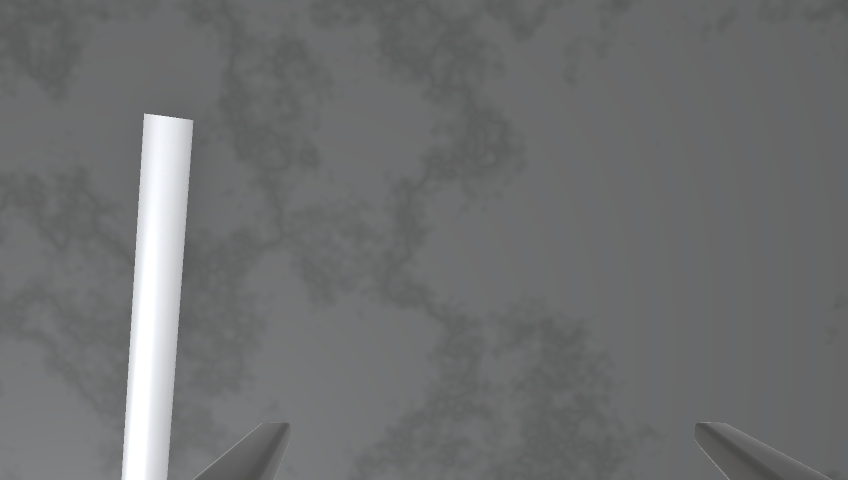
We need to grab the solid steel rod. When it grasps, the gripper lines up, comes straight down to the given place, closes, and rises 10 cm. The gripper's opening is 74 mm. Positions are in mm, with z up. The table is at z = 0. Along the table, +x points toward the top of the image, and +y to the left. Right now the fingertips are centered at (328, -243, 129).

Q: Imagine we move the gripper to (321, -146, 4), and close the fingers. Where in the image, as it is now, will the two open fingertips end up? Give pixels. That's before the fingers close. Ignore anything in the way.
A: (113, 302) and (301, 303)

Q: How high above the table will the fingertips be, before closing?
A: 4 mm

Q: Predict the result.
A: It's held firmly, and lifts cleanly.

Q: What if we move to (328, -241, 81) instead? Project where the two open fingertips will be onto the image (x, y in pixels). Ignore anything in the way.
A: (320, 346) and (599, 346)
